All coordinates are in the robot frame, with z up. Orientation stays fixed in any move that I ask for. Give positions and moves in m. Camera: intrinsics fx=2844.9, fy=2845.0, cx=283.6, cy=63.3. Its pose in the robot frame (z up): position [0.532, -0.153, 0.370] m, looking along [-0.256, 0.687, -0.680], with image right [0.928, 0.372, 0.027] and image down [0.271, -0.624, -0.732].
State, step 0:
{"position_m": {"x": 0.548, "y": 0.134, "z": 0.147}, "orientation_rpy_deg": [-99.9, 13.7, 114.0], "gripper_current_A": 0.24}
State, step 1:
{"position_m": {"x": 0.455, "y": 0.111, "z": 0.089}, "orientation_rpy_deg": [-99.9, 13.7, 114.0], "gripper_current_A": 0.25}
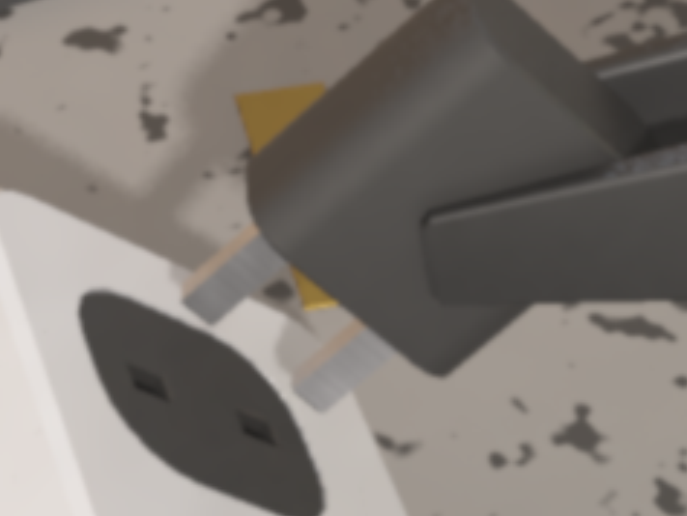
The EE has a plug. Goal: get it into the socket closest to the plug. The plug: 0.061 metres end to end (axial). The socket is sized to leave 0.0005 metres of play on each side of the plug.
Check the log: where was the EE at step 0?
{"x": 0.548, "y": 0.134, "z": 0.147}

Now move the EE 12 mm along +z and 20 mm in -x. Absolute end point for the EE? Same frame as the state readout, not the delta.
{"x": 0.435, "y": 0.111, "z": 0.101}

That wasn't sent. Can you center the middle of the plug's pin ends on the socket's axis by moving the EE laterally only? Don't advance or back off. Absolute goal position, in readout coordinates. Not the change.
{"x": 0.456, "y": 0.107, "z": 0.091}
